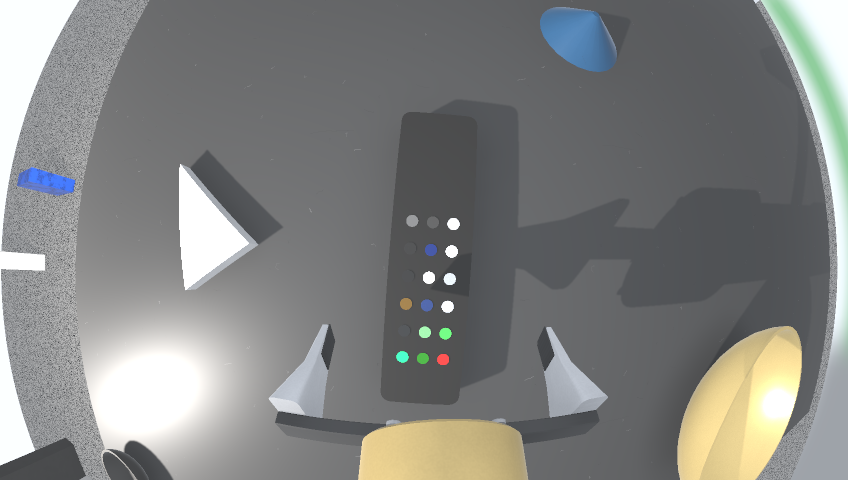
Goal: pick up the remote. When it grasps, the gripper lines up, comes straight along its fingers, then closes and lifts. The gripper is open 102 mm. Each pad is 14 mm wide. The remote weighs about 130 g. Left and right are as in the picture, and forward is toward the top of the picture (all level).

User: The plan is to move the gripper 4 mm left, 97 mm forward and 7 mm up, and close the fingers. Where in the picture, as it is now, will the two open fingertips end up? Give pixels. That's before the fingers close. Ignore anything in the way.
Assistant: (326, 132) and (532, 139)

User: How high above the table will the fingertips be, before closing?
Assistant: 59 mm

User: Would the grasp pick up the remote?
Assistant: No
